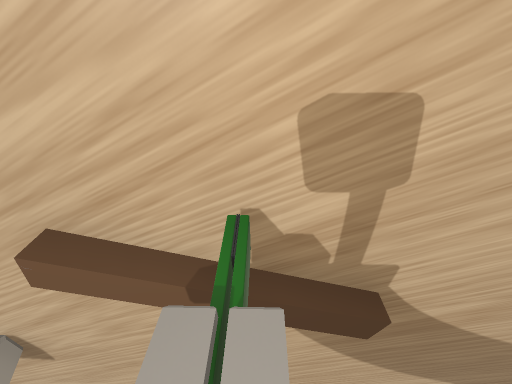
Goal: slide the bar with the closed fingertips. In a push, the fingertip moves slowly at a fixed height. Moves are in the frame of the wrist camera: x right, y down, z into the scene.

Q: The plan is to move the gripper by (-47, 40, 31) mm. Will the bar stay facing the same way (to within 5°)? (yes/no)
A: no

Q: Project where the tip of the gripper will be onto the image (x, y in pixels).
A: (164, 290)
